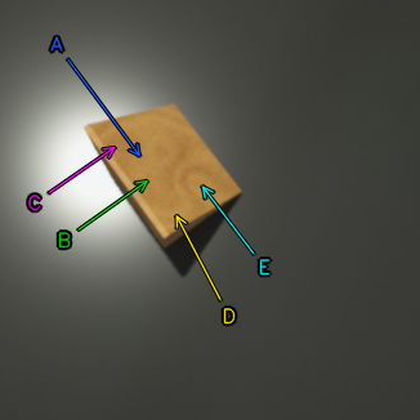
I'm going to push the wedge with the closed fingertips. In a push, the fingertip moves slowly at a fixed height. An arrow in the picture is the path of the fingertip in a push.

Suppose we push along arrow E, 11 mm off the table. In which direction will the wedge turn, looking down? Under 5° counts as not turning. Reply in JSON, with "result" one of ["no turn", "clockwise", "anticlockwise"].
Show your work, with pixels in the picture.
The push goes from [253, 253] to [203, 187].
In the picture, it goes mostly up.
The center of mass is at [157, 175].
The push's line passes right of the center of mass.
Pushing up, right of the center of mass, turns it counterclockwise.
Answer: {"result": "anticlockwise"}
